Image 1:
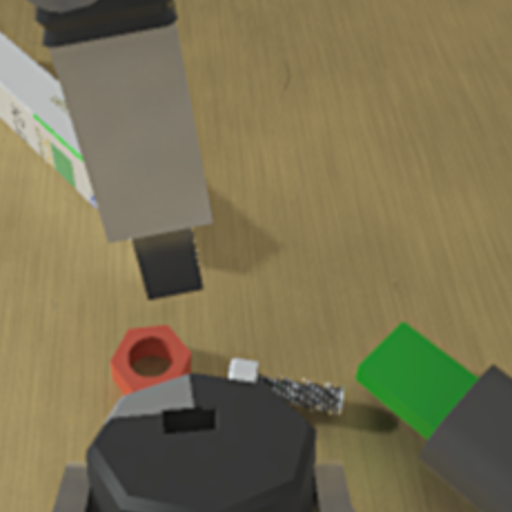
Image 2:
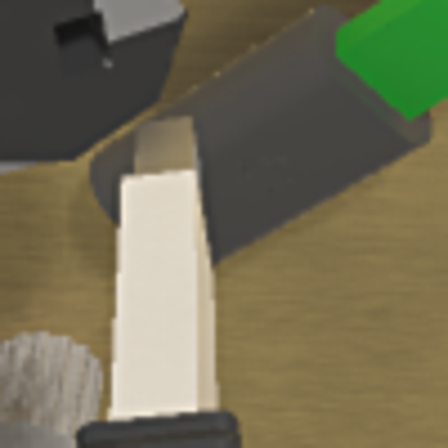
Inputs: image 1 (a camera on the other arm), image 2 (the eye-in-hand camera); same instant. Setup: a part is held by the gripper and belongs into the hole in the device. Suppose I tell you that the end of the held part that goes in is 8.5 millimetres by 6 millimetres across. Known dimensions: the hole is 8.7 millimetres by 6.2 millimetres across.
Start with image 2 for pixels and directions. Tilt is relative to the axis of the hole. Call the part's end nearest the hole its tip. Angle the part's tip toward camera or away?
toward

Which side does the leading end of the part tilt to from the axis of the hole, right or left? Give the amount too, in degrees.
Right, 17°

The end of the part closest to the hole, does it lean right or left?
It leans right.

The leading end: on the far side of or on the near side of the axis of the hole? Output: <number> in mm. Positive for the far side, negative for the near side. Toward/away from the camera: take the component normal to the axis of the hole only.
-0.8

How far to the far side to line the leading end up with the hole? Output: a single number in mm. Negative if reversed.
+0.8
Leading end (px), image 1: (174, 281)
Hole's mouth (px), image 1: (190, 419)
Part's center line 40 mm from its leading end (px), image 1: (120, 59)
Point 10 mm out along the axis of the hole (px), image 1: (188, 364)
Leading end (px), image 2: (169, 149)
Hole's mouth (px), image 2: (83, 45)
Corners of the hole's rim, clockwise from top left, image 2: (53, 26), (102, 10), (111, 63), (64, 79)
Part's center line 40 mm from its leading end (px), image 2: (167, 417)
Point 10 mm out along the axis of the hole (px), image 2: (109, 96)
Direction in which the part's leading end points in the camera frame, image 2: [0.00, -0.47, 0.88]
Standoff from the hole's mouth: 22.8 mm
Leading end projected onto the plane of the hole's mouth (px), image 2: (104, 28)
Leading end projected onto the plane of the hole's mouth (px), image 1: (179, 408)

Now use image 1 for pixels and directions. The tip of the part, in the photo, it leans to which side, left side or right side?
right

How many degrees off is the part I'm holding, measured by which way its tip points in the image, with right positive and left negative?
8°
